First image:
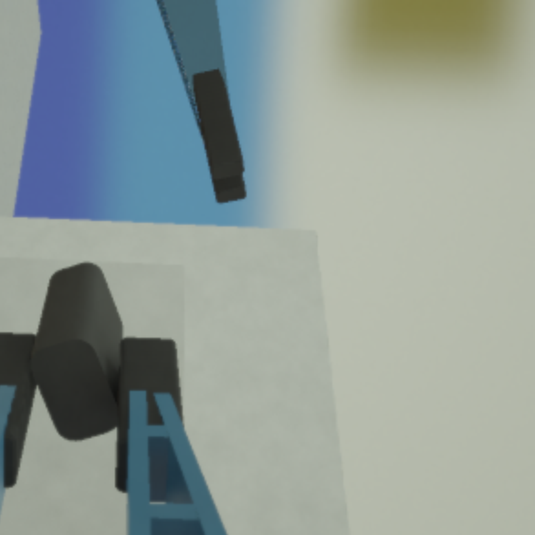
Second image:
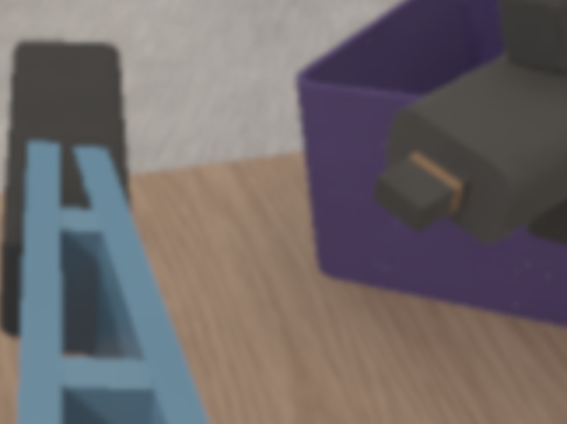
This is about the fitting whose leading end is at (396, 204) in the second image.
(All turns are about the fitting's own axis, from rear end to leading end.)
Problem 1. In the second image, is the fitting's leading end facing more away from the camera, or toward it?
Toward
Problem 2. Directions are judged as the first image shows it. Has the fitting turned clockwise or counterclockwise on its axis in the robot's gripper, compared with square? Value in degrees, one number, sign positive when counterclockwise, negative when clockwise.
+21
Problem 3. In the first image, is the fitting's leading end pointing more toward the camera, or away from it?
Away
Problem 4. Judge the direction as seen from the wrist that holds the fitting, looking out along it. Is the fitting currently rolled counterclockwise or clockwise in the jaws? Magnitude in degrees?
Counterclockwise, 21 deg
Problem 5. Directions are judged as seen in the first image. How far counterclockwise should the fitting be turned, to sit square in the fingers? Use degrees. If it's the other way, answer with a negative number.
-21
